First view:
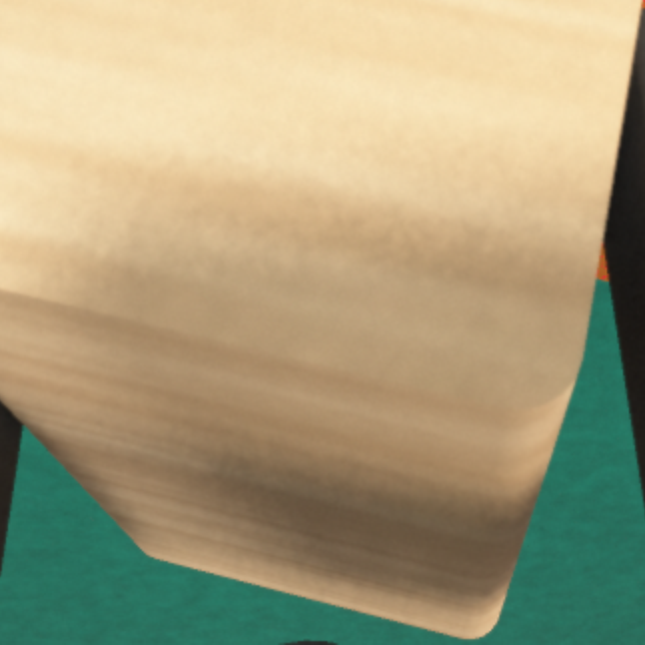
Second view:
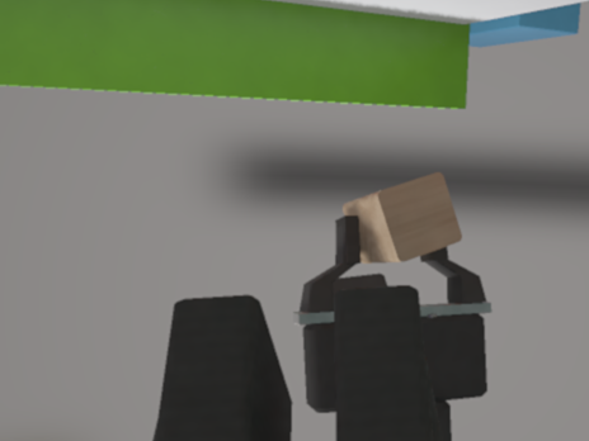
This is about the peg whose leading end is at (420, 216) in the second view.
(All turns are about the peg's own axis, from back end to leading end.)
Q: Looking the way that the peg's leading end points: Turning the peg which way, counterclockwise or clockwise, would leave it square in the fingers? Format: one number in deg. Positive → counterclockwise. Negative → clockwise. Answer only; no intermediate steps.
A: 17
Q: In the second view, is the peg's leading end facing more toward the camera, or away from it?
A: toward
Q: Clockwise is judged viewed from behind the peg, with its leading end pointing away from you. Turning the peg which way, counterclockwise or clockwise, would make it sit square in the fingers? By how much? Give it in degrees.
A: 17° counterclockwise
